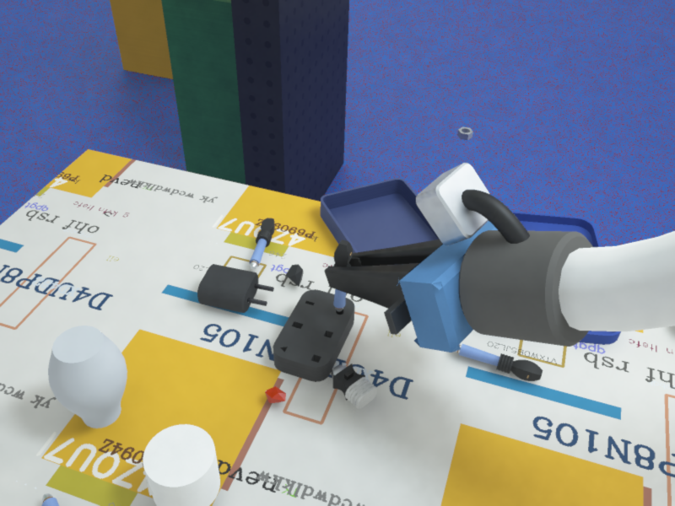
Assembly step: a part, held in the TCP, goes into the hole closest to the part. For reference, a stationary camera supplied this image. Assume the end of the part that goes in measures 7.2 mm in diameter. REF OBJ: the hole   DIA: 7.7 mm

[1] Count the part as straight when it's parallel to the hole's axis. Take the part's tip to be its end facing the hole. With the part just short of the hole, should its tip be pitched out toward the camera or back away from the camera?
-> Back away from the camera

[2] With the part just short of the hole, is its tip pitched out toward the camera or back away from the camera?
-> Out toward the camera

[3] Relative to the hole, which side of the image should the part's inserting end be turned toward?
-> Right
